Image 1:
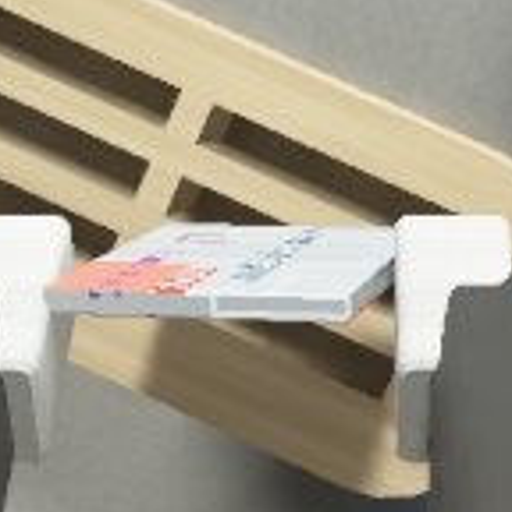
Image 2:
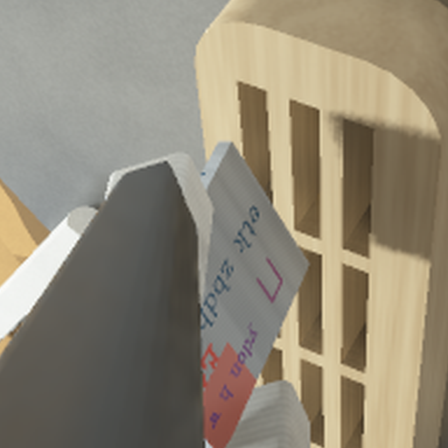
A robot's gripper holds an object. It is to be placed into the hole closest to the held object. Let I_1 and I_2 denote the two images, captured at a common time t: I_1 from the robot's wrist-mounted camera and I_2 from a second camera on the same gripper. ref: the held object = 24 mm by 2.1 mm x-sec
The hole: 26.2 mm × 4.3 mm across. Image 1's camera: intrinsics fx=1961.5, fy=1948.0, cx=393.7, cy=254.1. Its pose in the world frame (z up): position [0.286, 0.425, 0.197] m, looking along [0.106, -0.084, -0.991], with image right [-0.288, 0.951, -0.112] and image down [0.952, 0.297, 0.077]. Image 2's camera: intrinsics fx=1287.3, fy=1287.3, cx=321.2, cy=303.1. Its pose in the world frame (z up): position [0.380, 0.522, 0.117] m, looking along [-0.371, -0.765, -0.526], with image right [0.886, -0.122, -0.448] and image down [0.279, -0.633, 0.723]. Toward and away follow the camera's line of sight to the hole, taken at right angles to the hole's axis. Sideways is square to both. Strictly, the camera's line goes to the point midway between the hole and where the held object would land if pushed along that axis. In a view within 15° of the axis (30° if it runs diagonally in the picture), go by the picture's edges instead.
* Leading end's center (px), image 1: [294, 237]
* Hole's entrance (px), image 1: [297, 252]
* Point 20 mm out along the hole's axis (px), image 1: [259, 270]
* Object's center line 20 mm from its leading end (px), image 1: [235, 276]
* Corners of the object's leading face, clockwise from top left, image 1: [168, 223], [424, 228], [424, 251], [168, 245]
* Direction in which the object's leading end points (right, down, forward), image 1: [0.19, -0.17, 0.97]
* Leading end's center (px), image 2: [266, 204]
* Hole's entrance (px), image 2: [306, 173]
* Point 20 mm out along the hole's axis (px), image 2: [234, 279]
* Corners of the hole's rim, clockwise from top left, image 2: [289, 98], [319, 109], [321, 240], [294, 230]
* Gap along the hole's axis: 7 mm
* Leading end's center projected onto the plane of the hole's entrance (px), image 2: [291, 167]
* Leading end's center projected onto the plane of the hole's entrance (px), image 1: [307, 232]

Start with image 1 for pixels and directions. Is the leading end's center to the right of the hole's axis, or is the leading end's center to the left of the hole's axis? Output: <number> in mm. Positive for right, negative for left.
+1

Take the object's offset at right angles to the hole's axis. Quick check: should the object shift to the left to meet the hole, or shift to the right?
It should shift to the left.

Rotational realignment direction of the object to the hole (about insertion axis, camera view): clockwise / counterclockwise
clockwise

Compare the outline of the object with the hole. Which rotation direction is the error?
Counterclockwise

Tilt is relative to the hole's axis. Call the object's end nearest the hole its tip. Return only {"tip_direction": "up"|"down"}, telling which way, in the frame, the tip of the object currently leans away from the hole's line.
{"tip_direction": "up"}

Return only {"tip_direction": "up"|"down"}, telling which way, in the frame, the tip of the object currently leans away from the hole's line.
{"tip_direction": "up"}

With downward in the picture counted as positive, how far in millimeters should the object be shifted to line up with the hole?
+2 mm

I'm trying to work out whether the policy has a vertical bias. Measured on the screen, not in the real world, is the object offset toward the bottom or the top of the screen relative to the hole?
Top
